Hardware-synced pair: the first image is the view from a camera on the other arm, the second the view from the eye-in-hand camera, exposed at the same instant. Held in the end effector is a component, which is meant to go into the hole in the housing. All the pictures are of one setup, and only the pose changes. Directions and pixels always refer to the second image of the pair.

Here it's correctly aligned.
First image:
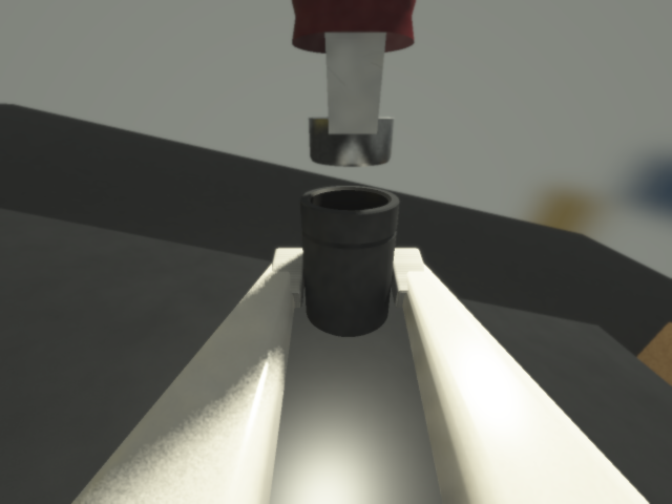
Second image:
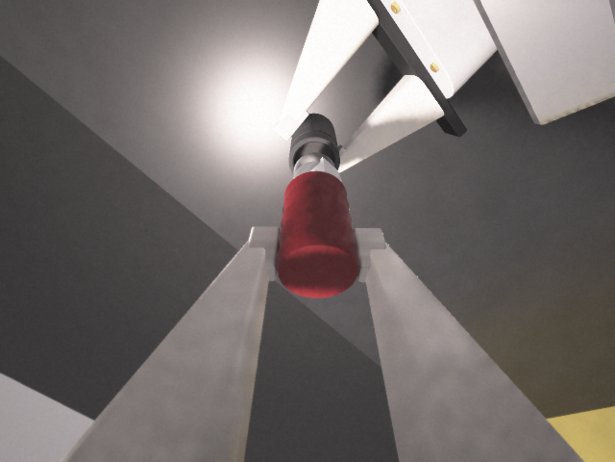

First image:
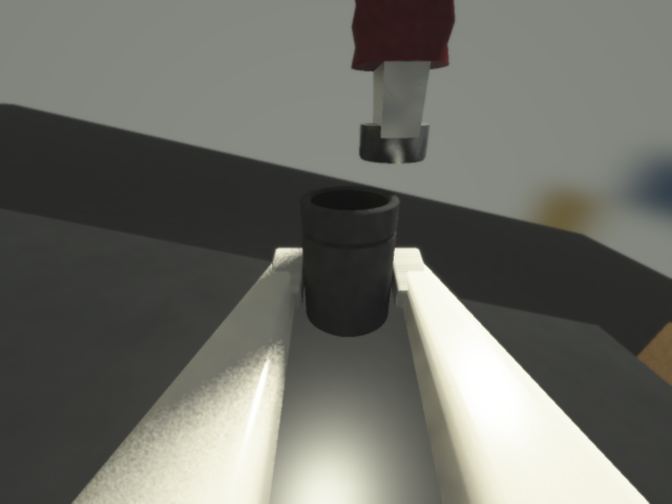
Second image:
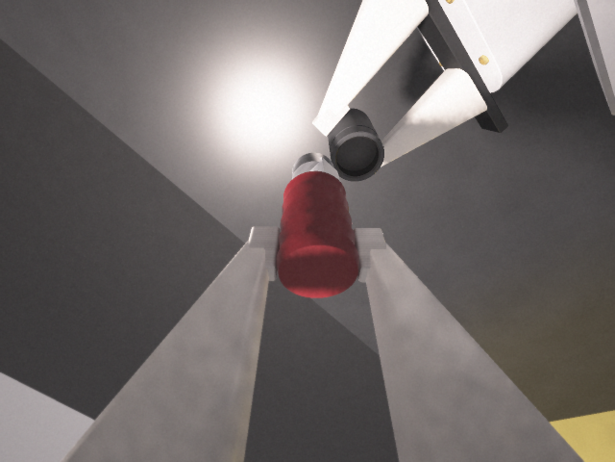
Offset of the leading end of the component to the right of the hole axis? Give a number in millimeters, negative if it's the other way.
-23.2

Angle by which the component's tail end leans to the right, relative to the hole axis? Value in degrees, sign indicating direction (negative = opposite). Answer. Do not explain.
1

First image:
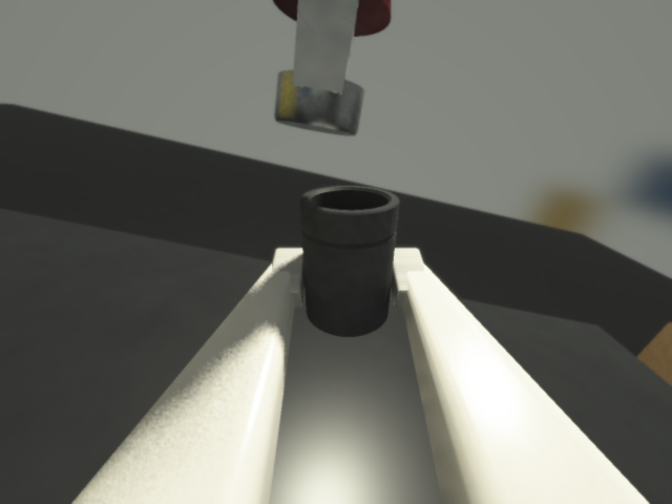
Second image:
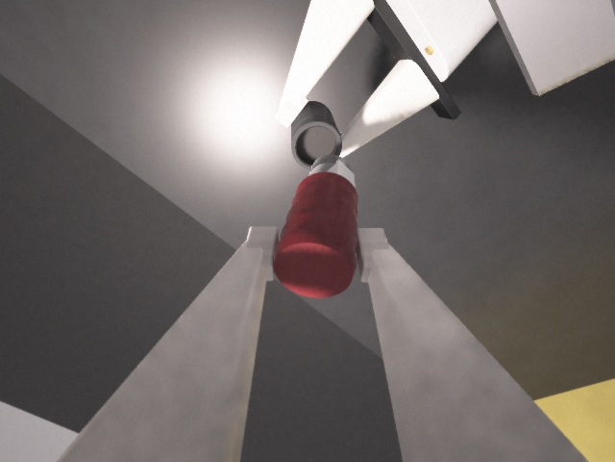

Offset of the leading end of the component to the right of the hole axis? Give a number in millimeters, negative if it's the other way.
4.4

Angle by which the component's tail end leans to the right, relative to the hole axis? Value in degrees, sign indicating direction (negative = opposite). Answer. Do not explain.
-11

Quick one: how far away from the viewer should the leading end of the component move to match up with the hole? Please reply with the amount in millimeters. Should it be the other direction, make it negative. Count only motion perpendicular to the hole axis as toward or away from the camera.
-7.6

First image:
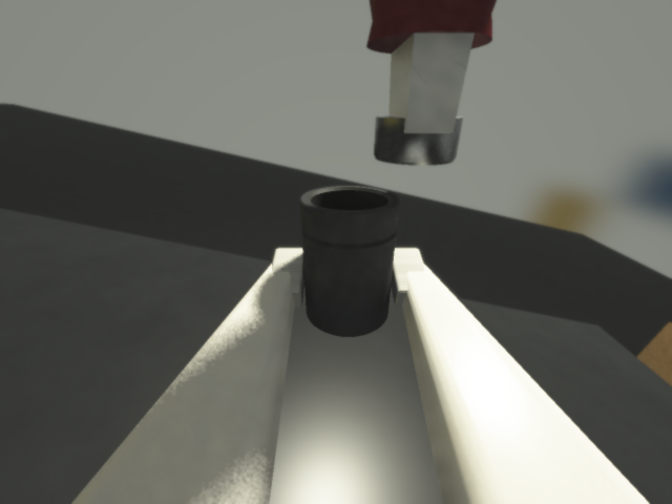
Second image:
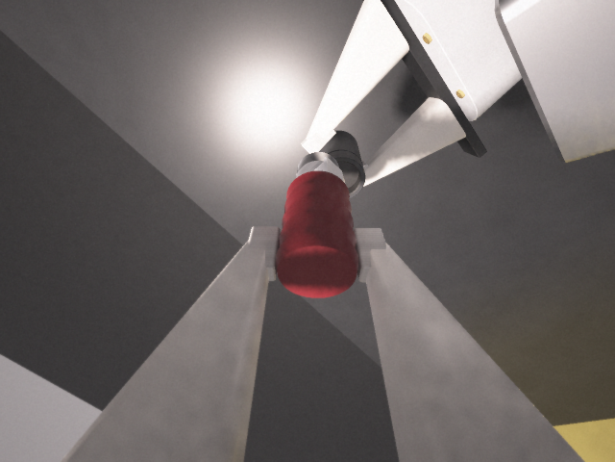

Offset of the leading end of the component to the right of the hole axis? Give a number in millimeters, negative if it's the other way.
-11.5

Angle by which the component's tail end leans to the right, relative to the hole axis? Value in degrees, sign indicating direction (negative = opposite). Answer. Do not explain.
0

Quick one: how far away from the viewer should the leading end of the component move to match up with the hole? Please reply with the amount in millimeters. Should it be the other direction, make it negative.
12.4

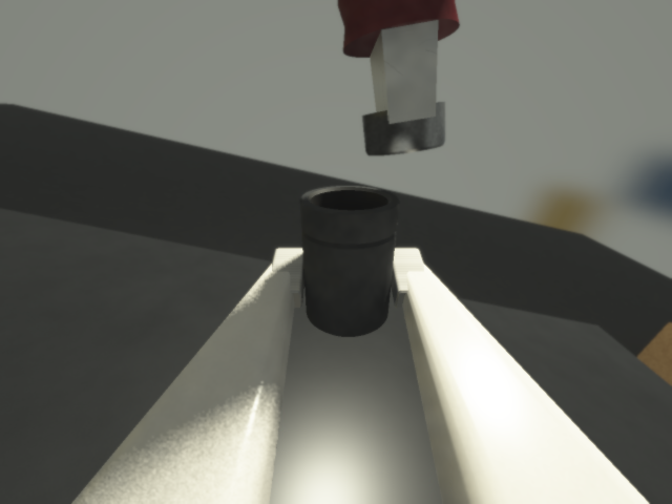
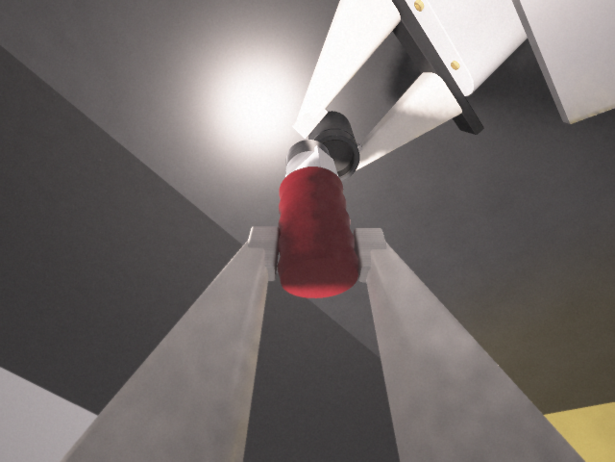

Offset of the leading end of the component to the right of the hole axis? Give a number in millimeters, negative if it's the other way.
-13.1

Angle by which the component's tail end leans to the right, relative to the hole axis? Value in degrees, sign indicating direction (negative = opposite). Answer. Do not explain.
3

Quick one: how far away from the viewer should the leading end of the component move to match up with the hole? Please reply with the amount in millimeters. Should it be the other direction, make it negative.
8.5
